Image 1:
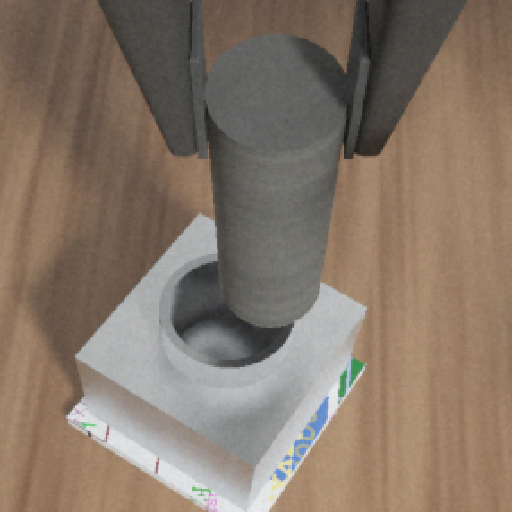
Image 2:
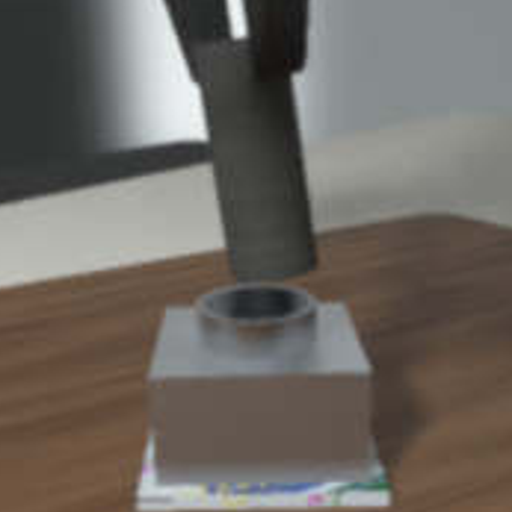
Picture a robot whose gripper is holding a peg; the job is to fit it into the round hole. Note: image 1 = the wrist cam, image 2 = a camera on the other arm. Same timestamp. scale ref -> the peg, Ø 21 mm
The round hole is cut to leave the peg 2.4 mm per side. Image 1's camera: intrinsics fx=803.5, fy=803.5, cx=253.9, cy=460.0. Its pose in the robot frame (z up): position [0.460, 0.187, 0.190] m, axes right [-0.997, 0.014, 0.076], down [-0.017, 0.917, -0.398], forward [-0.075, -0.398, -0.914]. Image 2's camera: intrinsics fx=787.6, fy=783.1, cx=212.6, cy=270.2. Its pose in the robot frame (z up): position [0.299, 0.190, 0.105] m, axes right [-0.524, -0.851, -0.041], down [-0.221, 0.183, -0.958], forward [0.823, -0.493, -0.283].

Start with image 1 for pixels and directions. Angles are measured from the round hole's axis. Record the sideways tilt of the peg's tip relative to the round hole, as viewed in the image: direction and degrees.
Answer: Right, 4°

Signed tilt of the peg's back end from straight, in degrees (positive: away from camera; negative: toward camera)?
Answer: -6°
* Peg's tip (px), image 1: (270, 281)
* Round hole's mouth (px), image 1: (227, 308)
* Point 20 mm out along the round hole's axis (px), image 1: (232, 250)
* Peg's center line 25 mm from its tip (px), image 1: (272, 209)
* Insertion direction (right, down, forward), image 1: [-0.08, 0.40, 0.91]
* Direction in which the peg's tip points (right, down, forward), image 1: [0.00, 0.30, 0.95]
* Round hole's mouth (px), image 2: (256, 302)
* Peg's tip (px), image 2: (274, 269)
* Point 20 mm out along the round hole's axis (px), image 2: (254, 224)
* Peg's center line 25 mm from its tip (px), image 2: (258, 165)
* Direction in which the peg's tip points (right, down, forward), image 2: [0.17, 0.95, 0.27]
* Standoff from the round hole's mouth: 11 mm
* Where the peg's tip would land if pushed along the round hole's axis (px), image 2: (275, 311)
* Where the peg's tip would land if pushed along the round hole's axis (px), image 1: (265, 311)

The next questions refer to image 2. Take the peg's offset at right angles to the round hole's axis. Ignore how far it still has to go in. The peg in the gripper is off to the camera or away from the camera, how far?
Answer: To the camera, 7 mm.
